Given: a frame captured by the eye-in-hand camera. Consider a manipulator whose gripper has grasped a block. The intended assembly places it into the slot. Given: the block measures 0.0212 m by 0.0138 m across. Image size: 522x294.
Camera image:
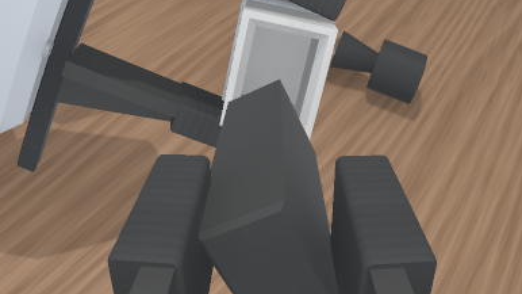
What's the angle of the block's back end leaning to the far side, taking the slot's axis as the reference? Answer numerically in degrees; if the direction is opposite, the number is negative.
0

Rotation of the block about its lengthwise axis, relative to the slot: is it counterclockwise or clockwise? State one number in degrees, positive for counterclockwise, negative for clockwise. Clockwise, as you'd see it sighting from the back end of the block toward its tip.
38

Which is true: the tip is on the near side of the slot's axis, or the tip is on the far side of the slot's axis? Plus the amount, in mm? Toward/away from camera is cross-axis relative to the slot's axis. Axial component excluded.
9.7 mm to the far side

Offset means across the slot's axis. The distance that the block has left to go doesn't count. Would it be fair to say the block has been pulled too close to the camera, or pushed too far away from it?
pushed

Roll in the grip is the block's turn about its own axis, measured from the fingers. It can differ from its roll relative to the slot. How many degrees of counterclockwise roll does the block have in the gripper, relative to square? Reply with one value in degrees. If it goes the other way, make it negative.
25

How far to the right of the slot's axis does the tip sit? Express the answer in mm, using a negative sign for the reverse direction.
-1.3

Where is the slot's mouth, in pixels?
(277, 78)

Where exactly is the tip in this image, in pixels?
(272, 126)

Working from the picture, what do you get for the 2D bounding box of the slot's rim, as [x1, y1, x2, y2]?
[236, 27, 319, 127]

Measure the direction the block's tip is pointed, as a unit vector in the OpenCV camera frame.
[0.01, -0.25, 0.97]

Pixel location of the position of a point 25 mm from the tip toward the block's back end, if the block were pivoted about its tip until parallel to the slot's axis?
(272, 171)

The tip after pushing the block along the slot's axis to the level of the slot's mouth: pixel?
(272, 114)
